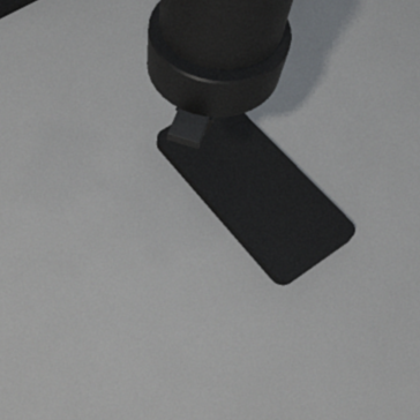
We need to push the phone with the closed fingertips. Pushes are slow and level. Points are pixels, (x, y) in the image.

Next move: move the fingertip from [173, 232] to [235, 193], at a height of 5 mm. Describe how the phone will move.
It slides along with almost no turn.
